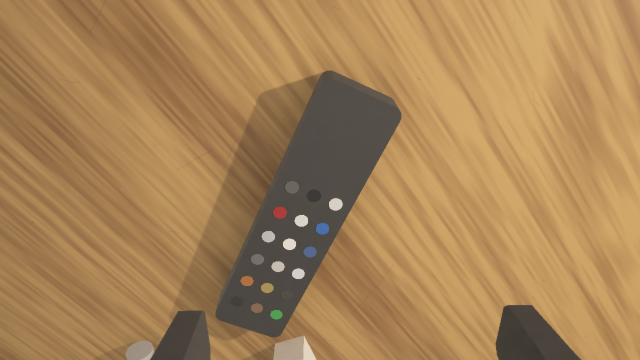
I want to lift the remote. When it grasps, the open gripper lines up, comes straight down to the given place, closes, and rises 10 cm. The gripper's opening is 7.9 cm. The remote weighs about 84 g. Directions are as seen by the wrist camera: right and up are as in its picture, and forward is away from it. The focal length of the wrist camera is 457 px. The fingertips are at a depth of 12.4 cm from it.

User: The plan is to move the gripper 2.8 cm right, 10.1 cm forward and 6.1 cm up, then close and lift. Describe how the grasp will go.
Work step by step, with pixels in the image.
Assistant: Open fingertips: (316, 138) and (476, 136)
Their height above the table: 1.0 cm
Way in: a finger hits the remote at (316, 156).
Answer: A finger hits the remote on the way in.

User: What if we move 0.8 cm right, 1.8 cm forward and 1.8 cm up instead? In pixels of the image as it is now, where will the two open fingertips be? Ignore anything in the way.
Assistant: (248, 253) and (502, 249)

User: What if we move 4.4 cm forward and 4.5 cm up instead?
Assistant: (237, 167) and (452, 164)
